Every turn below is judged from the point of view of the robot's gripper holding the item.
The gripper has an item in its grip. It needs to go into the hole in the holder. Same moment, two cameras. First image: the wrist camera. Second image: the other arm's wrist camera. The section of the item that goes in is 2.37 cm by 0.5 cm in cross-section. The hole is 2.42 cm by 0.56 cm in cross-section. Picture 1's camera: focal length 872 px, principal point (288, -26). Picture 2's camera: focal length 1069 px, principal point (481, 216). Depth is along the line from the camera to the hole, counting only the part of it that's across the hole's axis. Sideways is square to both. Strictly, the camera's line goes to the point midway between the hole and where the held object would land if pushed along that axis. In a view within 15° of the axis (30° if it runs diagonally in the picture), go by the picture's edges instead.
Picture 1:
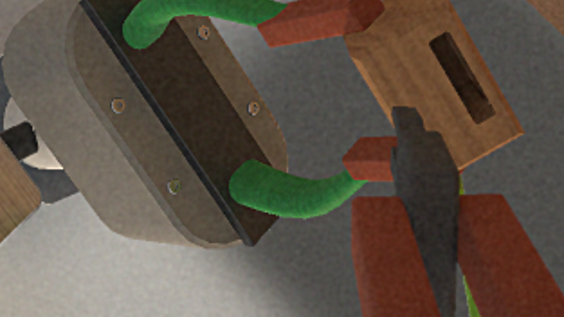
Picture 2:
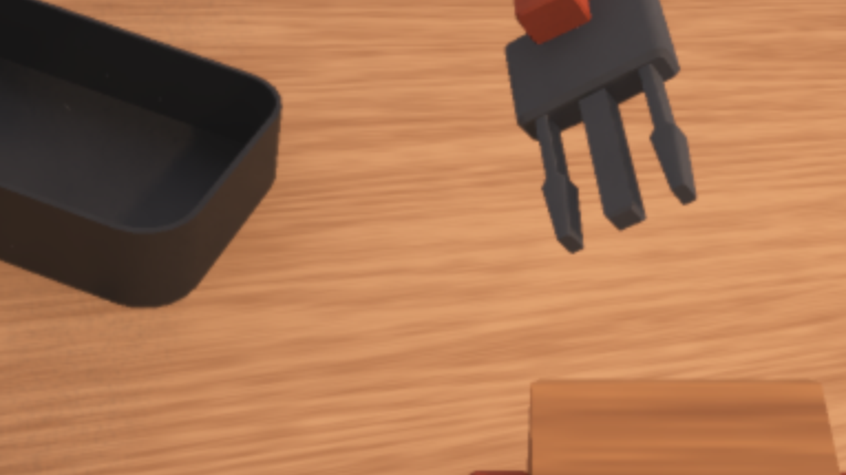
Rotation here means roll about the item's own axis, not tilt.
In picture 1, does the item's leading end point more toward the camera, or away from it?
Away

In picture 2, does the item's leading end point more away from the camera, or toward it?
Toward

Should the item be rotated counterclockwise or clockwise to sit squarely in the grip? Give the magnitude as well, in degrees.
1° counterclockwise
